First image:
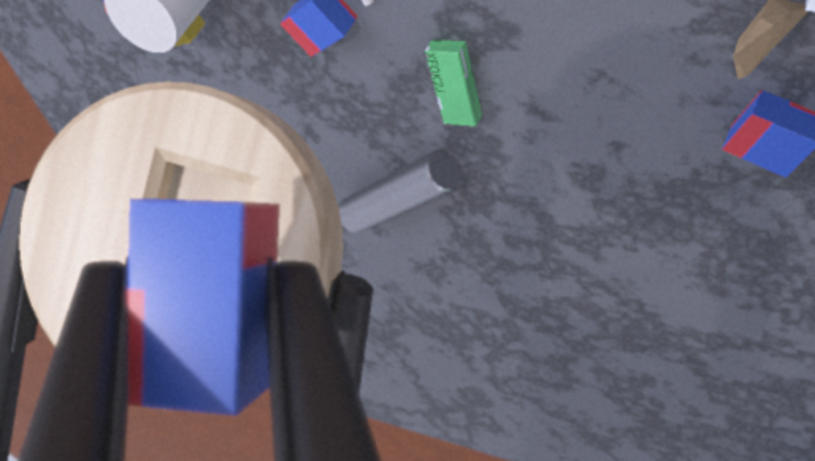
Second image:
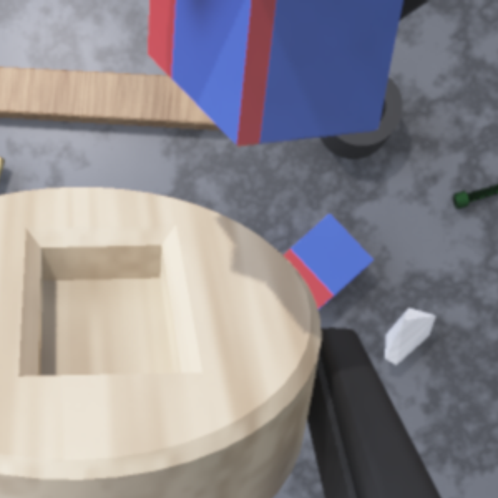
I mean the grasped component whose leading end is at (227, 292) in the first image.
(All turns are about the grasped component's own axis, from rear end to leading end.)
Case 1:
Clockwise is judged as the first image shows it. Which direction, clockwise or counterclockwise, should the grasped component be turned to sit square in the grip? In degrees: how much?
counterclockwise, 2°
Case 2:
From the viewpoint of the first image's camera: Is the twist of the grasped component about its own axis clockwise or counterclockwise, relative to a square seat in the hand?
clockwise
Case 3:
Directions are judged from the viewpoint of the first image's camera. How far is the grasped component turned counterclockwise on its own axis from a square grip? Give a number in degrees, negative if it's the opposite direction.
-2
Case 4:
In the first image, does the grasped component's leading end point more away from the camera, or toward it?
away
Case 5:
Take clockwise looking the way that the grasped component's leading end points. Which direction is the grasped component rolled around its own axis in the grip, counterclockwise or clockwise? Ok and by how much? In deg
clockwise, 2°
